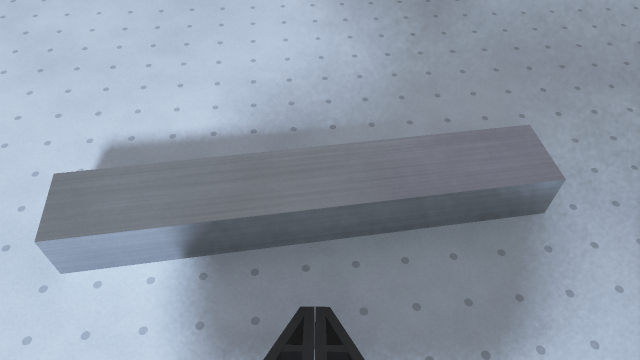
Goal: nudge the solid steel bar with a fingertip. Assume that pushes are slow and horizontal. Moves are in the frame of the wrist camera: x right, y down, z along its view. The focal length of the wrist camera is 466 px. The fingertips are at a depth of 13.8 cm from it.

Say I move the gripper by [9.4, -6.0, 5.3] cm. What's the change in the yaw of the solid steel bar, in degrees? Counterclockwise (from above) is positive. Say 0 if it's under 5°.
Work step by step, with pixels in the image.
The push goes from [314, 326] to [546, 138].
In the image, it goes mostly right.
The center of mass is at [310, 194].
The push's line passes below the center of mass.
Pushing right, below the center of mass, turns it counterclockwise.
Answer: 13

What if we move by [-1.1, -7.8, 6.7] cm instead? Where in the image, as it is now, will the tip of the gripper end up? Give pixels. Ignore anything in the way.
[291, 99]

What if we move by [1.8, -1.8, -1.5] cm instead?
[383, 277]
